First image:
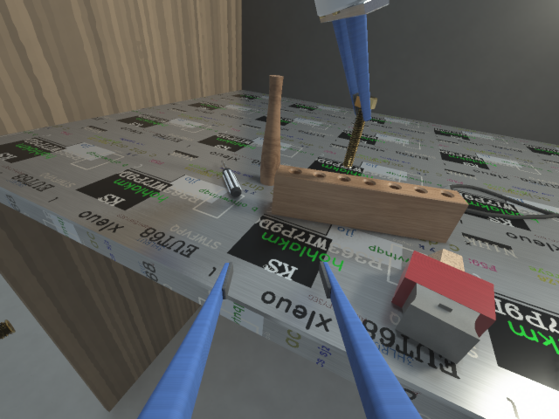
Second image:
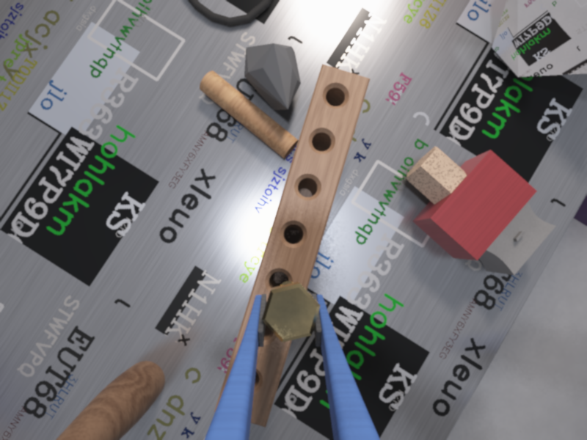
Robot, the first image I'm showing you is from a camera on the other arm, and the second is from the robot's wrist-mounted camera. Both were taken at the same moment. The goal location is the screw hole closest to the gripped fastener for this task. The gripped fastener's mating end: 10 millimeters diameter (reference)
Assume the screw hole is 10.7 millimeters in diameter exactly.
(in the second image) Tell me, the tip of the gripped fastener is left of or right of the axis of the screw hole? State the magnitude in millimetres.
right, 5.0 mm
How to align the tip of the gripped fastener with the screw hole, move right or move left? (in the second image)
left
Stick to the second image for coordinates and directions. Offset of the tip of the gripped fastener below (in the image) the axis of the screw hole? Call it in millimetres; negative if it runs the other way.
2.5
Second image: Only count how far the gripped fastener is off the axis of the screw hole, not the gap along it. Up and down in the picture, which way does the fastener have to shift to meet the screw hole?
Up
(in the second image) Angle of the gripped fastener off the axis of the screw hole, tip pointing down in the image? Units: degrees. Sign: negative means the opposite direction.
2
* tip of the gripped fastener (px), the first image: [347, 165]
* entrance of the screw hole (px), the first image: [344, 178]
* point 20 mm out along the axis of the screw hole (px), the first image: [348, 161]
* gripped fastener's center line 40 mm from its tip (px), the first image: [358, 126]
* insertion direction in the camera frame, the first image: [-0.09, 0.83, 0.55]
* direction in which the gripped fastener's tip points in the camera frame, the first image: [-0.12, 0.83, 0.55]
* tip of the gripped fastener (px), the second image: [288, 291]
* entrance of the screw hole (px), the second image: [278, 282]
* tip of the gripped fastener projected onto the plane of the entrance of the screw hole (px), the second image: [288, 286]
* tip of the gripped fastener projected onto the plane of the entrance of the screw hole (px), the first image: [343, 180]
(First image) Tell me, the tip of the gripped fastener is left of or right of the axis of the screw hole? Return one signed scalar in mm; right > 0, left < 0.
-0.1
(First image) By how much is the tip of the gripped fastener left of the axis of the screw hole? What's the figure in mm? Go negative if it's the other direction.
0.1
